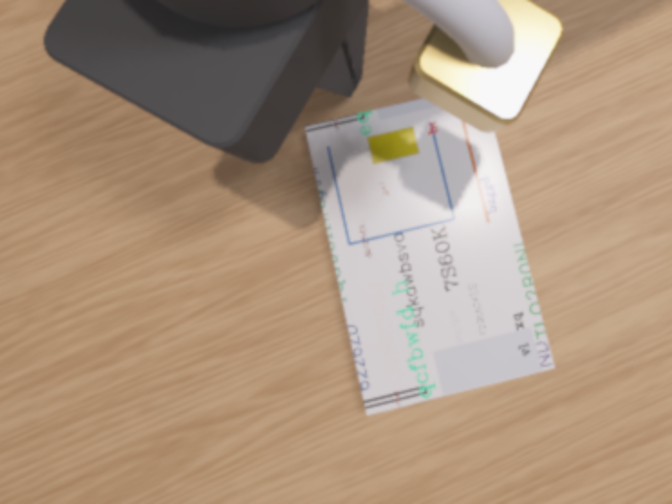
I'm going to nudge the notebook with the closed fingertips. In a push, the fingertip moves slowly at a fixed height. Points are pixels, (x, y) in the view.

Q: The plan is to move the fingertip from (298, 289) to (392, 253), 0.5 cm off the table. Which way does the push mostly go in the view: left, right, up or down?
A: right

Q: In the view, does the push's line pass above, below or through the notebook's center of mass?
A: Through it

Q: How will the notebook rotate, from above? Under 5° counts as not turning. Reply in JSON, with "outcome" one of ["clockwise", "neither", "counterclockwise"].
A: {"outcome": "neither"}
